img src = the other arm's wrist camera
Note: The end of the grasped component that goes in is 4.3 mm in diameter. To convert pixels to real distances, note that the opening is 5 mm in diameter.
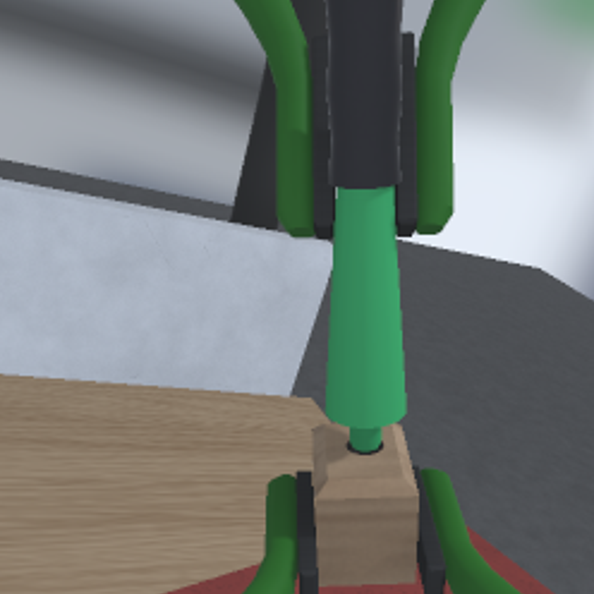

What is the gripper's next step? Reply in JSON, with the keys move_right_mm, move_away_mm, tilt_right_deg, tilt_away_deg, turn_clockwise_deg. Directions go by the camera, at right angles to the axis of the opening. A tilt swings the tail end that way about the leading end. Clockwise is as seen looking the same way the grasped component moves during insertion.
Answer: {"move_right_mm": -0.1, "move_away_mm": 0.1, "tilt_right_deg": 0, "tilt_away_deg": 0, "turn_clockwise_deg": 0}
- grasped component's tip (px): (365, 444)
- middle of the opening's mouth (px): (364, 445)
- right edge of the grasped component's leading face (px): (378, 444)
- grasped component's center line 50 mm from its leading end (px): (364, 39)
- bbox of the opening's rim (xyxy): [347, 436, 382, 454]
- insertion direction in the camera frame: [0.04, 0.87, 0.49]
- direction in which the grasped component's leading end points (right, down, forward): [0.04, 0.87, 0.48]
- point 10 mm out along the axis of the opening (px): (365, 379)
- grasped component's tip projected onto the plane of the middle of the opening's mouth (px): (365, 445)
